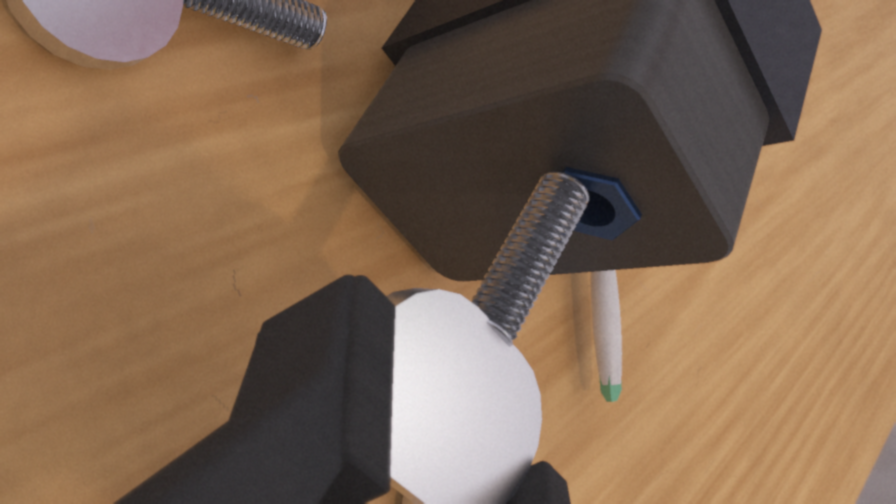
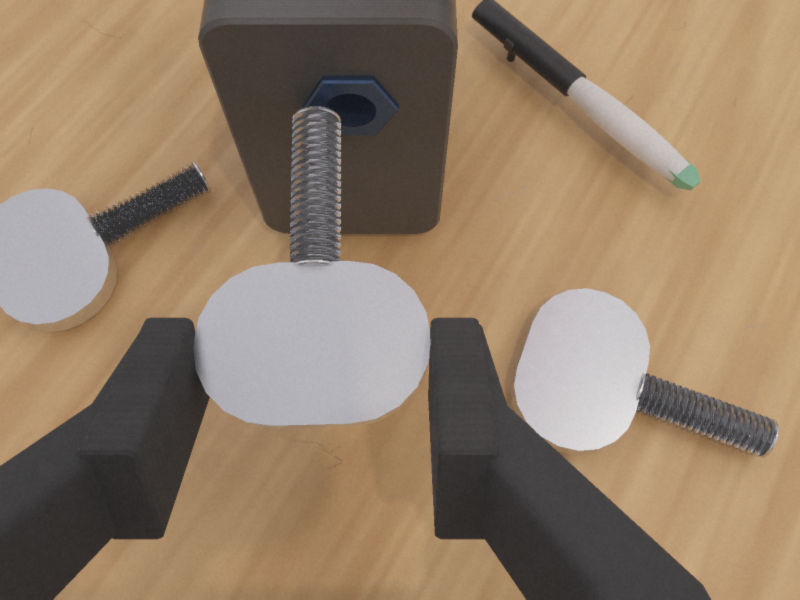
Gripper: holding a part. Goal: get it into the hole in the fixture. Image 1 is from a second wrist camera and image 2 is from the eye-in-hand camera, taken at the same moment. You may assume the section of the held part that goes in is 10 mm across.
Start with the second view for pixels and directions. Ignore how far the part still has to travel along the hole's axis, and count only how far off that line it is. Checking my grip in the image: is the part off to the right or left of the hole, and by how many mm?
Left, 7 mm

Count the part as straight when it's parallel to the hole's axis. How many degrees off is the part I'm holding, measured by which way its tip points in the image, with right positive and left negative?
-2°

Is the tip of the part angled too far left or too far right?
Too far left

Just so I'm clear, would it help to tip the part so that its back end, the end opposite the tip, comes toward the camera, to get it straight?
Yes

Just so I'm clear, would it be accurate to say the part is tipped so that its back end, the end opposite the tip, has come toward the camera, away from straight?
No

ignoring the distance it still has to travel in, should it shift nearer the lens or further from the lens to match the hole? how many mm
nearer the lens, 2 mm

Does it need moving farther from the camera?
No.

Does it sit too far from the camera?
Yes.
